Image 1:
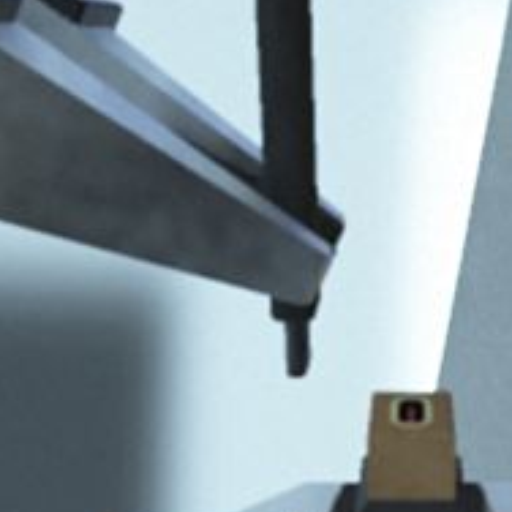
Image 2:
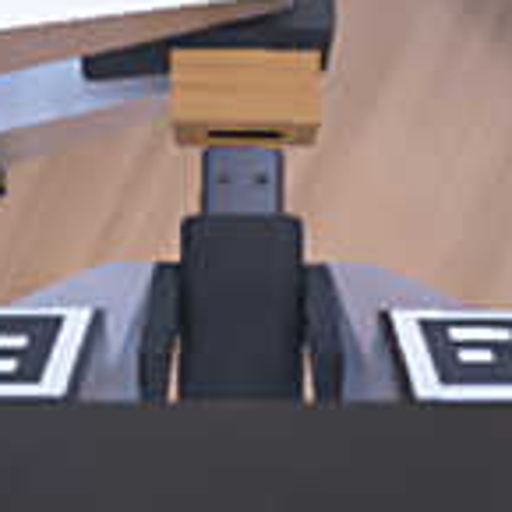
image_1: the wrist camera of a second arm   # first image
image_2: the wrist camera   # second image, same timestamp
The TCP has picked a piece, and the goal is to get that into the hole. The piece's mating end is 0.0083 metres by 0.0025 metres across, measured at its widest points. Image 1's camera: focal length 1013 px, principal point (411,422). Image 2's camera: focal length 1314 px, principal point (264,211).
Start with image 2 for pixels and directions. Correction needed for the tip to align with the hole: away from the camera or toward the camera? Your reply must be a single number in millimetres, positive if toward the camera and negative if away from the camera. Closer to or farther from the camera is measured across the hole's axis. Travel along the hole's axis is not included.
-13.3

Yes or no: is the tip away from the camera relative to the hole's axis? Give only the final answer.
No

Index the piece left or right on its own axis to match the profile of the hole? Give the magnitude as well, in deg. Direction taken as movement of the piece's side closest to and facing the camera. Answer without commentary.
Right, 0.7°

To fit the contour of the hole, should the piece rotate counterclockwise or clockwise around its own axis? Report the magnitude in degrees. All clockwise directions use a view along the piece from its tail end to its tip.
Clockwise, 0.7°

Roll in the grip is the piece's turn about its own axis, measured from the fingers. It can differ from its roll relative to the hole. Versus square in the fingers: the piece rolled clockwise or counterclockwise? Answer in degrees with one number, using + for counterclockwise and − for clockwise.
0.7
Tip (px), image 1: (299,368)
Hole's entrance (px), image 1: (411,411)
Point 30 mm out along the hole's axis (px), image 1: (411,154)
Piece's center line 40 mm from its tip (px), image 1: (284,2)
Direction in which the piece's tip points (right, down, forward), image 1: [0.00, 0.94, 0.35]
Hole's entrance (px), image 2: (245,134)
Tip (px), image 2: (242,150)
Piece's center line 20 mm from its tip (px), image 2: (241,350)
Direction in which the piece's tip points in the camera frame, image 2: [0.00, -0.97, 0.23]
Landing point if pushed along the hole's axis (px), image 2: (243,97)
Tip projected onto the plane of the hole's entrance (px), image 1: (300,412)
